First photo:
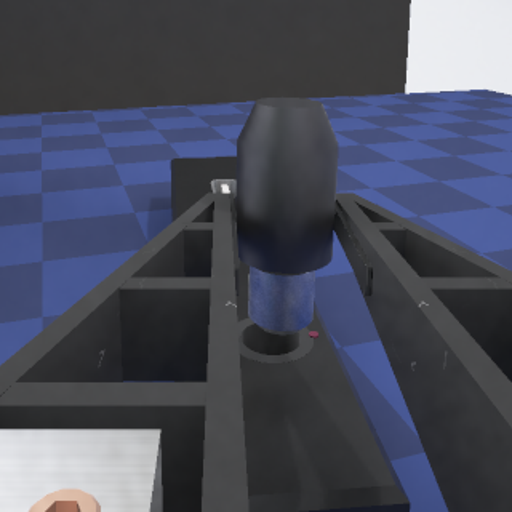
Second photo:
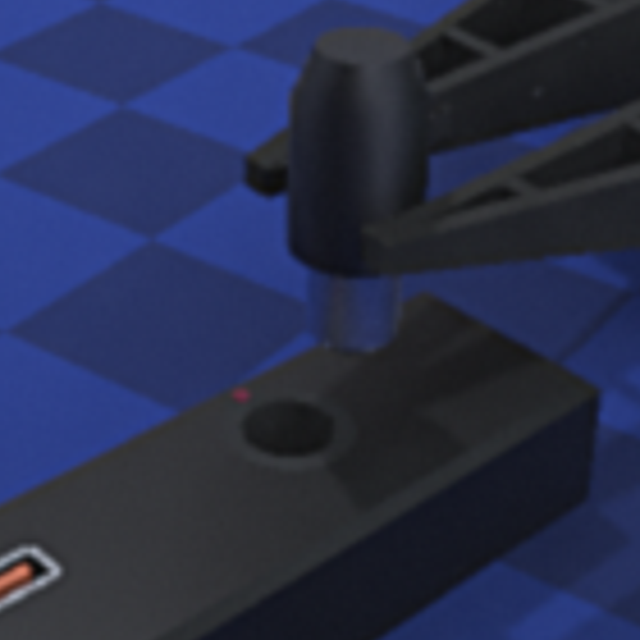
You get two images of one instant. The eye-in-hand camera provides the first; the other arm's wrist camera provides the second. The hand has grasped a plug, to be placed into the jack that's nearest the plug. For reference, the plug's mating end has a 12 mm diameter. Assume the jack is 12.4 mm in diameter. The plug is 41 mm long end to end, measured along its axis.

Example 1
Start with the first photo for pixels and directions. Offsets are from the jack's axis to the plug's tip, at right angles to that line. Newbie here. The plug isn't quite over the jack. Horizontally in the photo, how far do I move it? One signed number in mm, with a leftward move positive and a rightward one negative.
+1.7 mm
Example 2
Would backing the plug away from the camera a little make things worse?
No
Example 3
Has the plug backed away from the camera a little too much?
No
